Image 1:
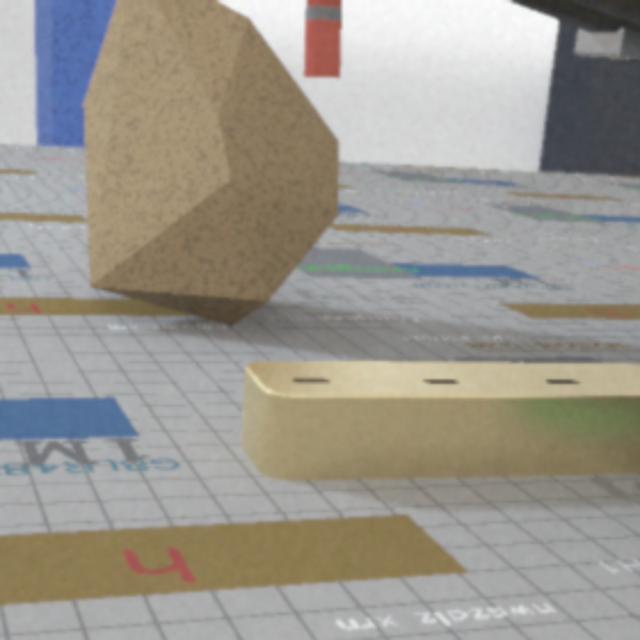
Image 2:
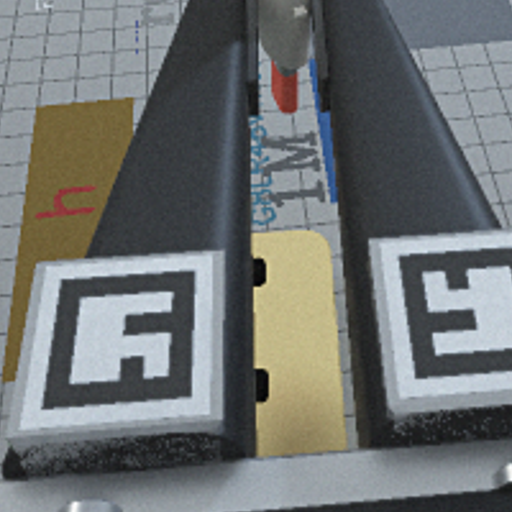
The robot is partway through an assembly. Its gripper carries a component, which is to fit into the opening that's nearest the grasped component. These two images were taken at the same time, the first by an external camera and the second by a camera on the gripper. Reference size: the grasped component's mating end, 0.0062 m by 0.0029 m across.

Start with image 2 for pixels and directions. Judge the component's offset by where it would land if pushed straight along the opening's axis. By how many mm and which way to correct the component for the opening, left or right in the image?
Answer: 6.6 mm left

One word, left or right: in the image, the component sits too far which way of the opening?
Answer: right

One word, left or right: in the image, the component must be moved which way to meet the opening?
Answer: left

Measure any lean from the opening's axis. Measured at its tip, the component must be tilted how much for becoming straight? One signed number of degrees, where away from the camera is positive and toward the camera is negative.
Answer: +2°

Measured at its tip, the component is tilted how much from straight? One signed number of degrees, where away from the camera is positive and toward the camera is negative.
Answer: -2°

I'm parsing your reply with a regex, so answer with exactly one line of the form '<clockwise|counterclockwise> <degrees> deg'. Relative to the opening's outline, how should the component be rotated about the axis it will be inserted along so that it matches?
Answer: clockwise 17 deg
